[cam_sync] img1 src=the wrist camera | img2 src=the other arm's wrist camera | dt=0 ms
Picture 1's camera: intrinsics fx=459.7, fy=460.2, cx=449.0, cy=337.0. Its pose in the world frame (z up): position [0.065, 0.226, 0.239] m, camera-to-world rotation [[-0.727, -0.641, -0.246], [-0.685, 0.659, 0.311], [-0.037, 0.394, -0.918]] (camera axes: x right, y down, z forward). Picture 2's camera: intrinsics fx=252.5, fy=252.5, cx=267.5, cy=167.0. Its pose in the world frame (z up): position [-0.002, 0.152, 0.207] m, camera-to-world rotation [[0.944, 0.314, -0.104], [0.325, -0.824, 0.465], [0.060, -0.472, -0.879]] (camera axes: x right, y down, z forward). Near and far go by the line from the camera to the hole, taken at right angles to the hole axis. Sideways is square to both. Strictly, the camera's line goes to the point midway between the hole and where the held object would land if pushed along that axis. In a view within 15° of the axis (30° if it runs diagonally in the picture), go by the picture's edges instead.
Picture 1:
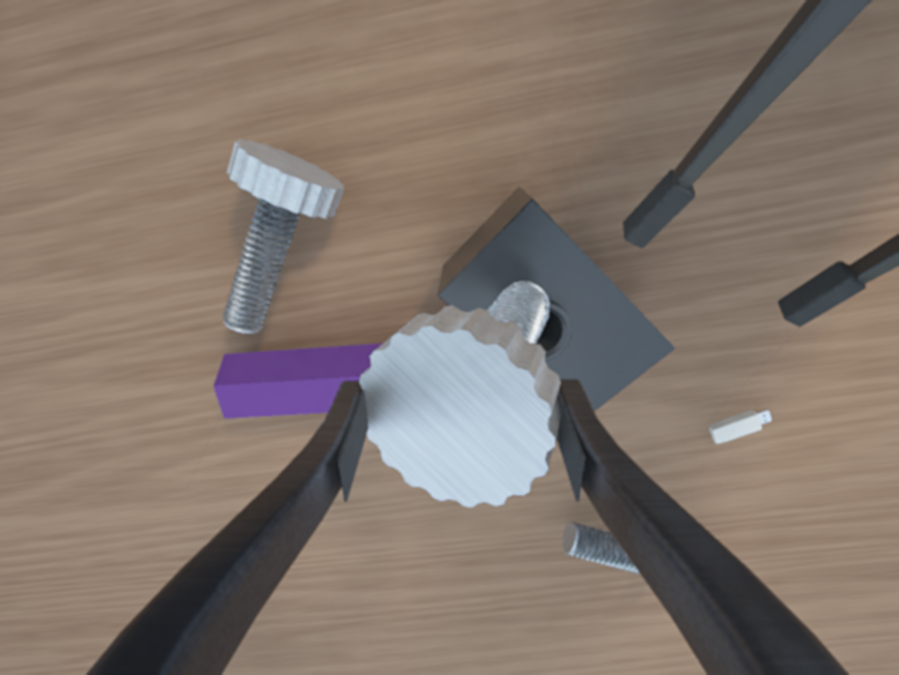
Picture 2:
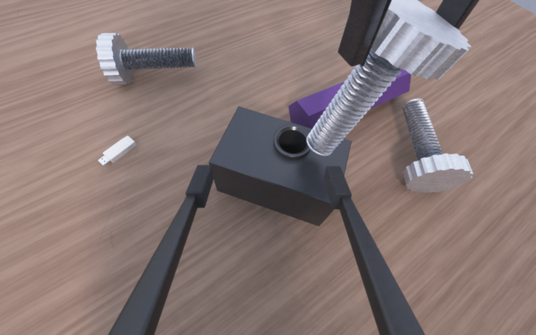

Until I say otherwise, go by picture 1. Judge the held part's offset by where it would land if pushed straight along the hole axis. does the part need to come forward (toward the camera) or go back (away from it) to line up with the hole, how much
back, 18.9 mm

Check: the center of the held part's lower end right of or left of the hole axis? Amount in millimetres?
left, 1.6 mm

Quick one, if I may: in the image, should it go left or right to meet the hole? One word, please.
right

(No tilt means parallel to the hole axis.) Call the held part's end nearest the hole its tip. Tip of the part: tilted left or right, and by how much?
Right by 17°

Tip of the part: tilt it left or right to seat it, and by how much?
Left by 17°
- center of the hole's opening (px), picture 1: (539, 333)
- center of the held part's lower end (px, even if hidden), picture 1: (524, 305)
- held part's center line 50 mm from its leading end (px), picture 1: (490, 359)
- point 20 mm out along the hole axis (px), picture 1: (546, 353)
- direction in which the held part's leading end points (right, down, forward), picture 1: [0.35, -0.38, 0.86]
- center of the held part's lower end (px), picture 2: (319, 144)
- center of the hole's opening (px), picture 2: (293, 140)
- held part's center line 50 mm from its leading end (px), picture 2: (366, 83)
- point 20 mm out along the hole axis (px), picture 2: (297, 122)
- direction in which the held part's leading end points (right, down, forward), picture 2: [-0.34, 0.56, 0.75]
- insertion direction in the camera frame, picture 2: [-0.06, 0.47, 0.88]
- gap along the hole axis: 12.7 mm
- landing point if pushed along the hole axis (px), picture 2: (314, 154)
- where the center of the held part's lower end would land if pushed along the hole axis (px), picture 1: (521, 295)

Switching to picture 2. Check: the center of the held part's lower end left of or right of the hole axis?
right

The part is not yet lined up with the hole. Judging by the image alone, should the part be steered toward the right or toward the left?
Toward the left

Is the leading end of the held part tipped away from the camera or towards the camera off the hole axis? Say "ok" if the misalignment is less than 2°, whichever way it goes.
towards

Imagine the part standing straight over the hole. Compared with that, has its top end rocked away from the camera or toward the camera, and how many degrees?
Away from the camera, 13 degrees.
